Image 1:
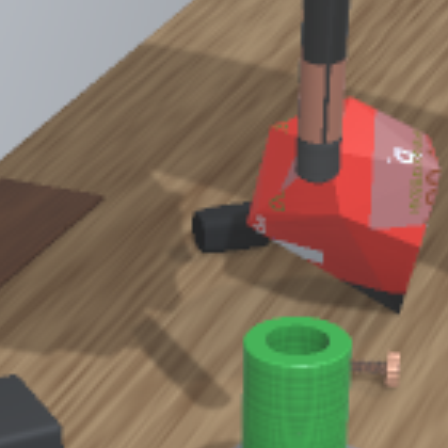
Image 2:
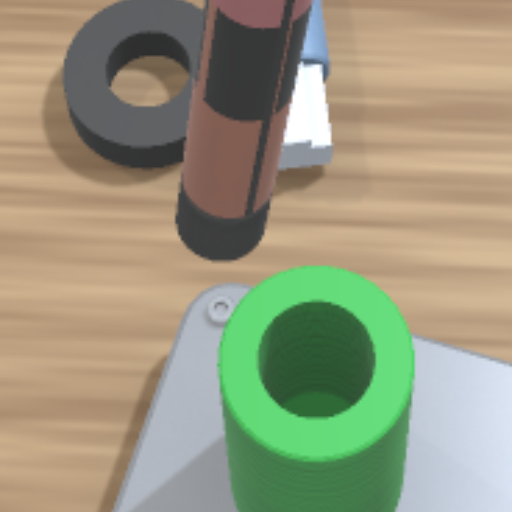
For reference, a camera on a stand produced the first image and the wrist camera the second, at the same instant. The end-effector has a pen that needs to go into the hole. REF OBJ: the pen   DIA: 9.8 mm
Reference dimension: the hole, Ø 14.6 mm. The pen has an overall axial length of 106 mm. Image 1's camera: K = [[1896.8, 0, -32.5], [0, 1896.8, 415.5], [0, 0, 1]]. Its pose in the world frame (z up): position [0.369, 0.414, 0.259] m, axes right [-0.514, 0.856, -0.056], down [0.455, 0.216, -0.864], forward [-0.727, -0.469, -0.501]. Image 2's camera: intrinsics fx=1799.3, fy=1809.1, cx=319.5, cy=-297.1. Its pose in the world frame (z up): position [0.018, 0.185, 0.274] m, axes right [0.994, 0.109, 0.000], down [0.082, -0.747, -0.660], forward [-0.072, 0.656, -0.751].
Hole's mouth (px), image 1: (297, 340)
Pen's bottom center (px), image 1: (317, 174)
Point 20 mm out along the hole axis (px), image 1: (300, 260)
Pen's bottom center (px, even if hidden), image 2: (220, 223)
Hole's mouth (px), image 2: (316, 358)
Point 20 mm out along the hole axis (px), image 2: (316, 290)
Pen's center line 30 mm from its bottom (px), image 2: (246, 73)
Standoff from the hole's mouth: 37 mm
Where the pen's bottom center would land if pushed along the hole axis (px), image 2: (232, 355)
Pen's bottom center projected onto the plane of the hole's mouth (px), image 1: (311, 320)

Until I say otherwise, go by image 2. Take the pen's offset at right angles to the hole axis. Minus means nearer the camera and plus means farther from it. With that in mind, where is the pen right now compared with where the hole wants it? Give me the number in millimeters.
+1 mm

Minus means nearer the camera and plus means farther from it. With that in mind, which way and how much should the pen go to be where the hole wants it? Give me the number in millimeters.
-1 mm

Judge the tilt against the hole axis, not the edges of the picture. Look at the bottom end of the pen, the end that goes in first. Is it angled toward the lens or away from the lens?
toward

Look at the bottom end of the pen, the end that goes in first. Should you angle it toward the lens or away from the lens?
away

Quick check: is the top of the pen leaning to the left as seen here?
No.

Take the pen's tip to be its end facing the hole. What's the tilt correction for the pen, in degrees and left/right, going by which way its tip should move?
7° right

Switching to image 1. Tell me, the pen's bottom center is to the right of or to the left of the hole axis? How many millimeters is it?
Right, 3 mm

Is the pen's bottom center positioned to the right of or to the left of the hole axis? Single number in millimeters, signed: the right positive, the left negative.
+3
